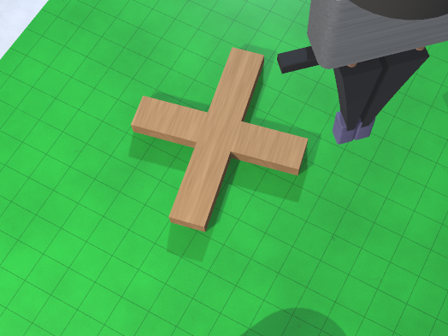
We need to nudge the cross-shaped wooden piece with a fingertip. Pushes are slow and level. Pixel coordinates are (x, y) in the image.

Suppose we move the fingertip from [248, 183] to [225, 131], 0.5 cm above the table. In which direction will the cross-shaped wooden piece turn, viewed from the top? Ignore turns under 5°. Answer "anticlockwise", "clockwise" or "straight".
anticlockwise
